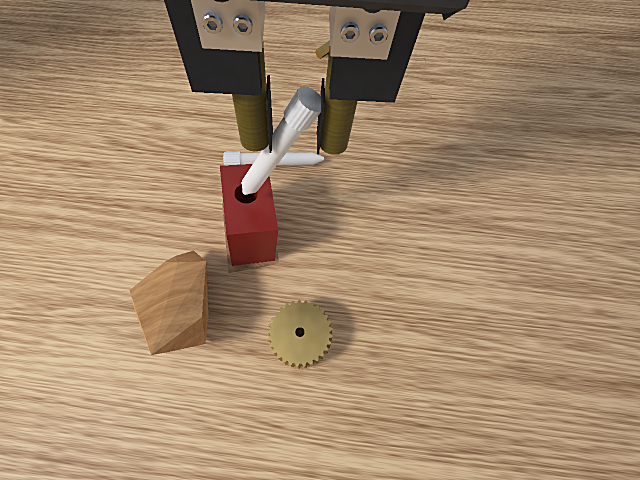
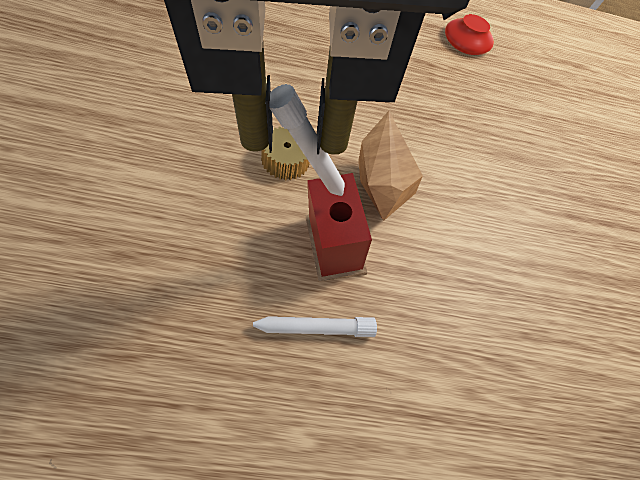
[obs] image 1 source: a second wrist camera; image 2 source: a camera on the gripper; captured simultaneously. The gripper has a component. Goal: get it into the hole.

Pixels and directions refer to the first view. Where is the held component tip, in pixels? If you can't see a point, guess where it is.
[244, 192]

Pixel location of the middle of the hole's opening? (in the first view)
[246, 193]

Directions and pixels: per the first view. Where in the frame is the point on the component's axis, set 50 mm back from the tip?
[285, 135]

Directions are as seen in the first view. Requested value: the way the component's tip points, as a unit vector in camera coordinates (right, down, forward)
[-0.51, 0.38, 0.77]

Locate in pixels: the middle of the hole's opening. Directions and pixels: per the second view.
[340, 211]

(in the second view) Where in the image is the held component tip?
[341, 194]

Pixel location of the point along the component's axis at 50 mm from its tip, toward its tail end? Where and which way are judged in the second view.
[304, 134]

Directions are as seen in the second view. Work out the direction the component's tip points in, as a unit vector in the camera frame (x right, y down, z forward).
[0.36, 0.39, 0.85]

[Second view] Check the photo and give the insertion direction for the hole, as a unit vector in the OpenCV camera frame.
[0.00, 0.43, 0.90]

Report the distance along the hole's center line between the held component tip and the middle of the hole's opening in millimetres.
9.4 mm

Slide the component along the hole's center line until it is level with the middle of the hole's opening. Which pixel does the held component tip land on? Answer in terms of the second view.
[340, 203]

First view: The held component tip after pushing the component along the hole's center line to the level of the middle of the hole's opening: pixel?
[245, 202]

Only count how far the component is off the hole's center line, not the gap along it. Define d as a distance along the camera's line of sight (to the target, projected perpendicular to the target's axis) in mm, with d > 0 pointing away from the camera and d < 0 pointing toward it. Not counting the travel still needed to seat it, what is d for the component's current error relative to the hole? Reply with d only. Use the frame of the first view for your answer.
-5.5

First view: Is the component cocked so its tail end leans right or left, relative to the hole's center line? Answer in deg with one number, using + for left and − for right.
-21

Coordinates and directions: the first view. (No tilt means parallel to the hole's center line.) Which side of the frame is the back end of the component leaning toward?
Right

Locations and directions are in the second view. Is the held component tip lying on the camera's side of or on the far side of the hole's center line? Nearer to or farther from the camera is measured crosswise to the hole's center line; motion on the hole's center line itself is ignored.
Far side

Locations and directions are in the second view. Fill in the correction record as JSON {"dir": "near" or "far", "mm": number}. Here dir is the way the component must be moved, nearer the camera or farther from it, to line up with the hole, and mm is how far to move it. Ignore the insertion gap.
{"dir": "near", "mm": 5.5}

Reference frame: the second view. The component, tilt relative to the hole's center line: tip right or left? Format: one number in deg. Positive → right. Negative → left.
21

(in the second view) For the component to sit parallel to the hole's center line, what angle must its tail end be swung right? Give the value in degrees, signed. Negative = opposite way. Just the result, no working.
21

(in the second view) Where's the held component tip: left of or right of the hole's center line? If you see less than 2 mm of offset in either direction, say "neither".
neither

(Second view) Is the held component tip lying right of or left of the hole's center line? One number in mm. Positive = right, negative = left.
-0.8
